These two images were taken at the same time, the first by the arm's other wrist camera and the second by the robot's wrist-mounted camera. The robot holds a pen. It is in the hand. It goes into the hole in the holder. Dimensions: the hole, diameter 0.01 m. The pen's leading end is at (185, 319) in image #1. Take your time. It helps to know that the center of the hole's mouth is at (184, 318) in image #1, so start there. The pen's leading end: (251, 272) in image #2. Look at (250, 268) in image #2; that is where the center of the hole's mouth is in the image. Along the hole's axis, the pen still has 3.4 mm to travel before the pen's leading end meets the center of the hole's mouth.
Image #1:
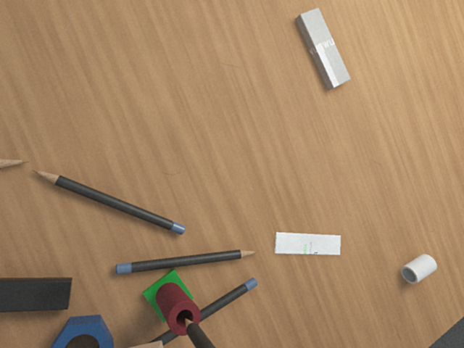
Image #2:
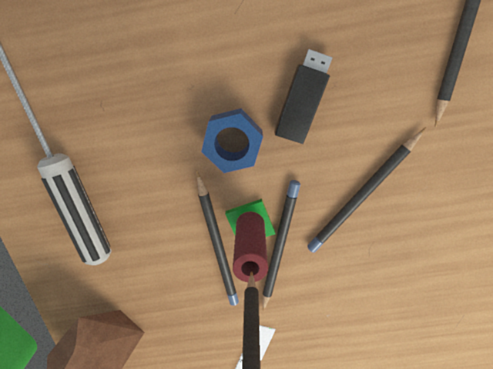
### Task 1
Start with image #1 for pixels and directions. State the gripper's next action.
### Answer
It's lined up and straight, so push it straight in.
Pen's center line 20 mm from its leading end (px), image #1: (194, 332)
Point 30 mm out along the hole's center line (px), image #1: (198, 338)
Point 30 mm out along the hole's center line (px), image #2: (250, 307)
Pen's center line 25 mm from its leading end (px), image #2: (251, 305)
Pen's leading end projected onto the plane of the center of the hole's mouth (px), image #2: (251, 268)
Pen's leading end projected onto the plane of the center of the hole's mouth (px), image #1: (184, 317)
